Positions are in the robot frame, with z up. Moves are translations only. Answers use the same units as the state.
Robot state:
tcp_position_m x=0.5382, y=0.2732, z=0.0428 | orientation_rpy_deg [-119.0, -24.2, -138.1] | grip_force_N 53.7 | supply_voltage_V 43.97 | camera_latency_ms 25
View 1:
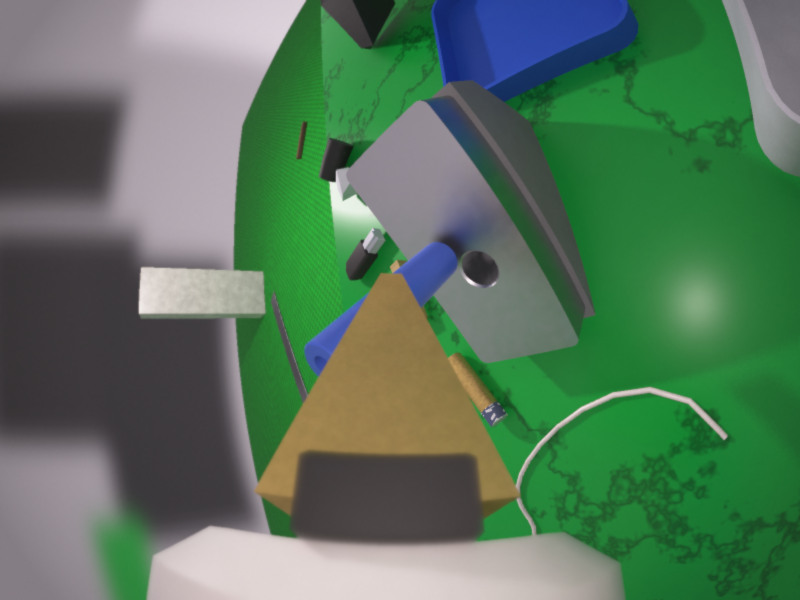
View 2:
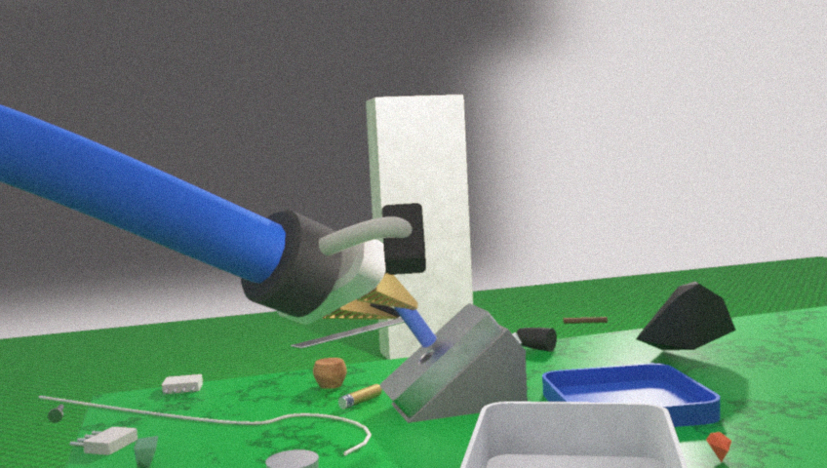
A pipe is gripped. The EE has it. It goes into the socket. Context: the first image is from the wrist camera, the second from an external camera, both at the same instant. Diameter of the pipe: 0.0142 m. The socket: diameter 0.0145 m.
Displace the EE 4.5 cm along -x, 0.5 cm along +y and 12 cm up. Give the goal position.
x=0.4932, y=0.2782, z=0.1628
